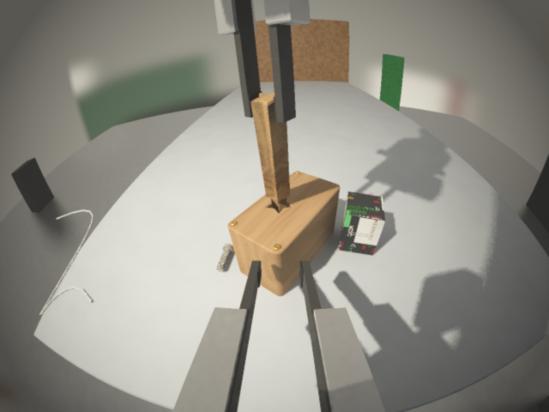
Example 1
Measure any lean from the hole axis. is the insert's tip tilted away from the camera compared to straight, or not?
yes
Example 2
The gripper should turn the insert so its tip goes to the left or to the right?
So the tip goes to the left.
